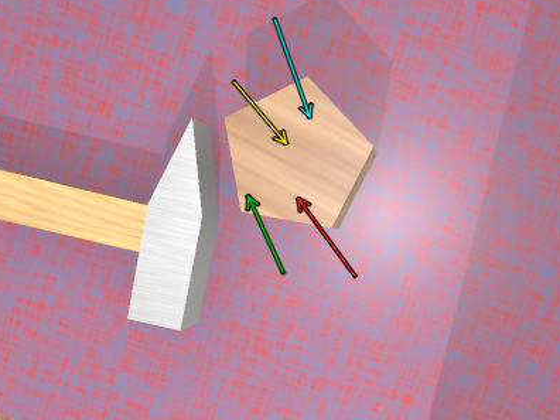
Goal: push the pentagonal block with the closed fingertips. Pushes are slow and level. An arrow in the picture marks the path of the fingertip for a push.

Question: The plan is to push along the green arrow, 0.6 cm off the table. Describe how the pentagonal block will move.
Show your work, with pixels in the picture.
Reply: The push goes from (283, 272) to (248, 196).
In the picture, it goes mostly up.
The center of mass is at (301, 160). Projected to the push's height, it's at (305, 162).
The push's line passes left of the center of mass.
Pushing up, left of the center of mass, turns it clockwise.
Answer: It slides, and turns clockwise by about 20° (seen from above).
